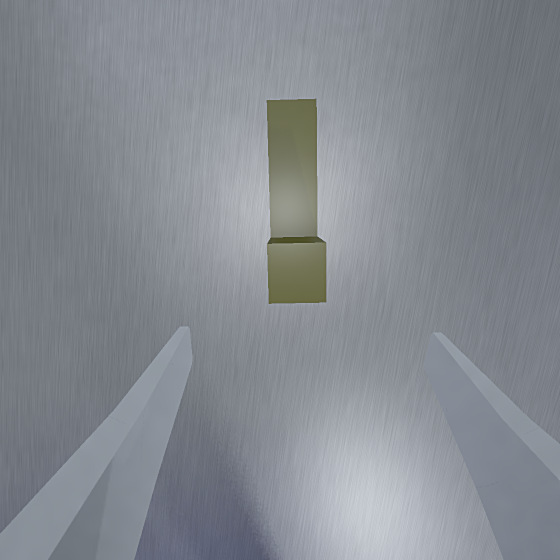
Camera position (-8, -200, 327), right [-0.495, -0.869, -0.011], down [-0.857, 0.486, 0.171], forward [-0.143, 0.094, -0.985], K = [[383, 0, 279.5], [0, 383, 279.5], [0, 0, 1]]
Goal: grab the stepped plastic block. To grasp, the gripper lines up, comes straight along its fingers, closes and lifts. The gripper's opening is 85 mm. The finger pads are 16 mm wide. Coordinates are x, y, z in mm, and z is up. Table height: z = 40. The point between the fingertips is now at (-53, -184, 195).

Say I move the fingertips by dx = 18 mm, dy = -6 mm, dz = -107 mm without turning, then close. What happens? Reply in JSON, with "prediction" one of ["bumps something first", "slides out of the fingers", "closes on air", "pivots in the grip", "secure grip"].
{"prediction": "secure grip"}

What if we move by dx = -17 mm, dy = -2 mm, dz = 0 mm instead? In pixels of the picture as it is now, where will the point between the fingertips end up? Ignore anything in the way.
(337, 382)

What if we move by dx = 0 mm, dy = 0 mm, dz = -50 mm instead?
(302, 312)
